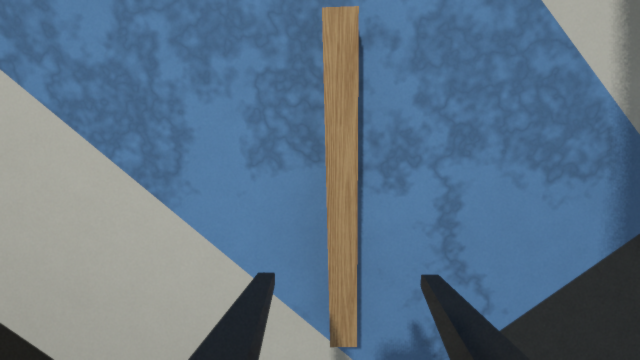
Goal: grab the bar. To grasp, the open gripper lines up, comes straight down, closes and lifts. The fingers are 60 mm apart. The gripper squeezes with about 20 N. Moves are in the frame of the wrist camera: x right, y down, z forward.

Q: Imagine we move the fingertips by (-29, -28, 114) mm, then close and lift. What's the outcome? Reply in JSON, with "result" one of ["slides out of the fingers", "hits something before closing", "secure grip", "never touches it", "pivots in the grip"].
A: {"result": "hits something before closing"}

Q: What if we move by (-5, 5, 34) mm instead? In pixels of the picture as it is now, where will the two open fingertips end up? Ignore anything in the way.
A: (273, 266) and (389, 268)

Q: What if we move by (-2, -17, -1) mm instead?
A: (268, 235) and (415, 237)

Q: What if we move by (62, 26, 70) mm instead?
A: (389, 284) and (484, 285)

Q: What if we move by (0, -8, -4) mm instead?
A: (272, 261) and (422, 263)

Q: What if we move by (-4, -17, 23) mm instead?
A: (273, 226) and (397, 228)

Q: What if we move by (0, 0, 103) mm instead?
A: (294, 234) and (376, 235)

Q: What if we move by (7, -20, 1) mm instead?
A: (292, 227) and (437, 229)
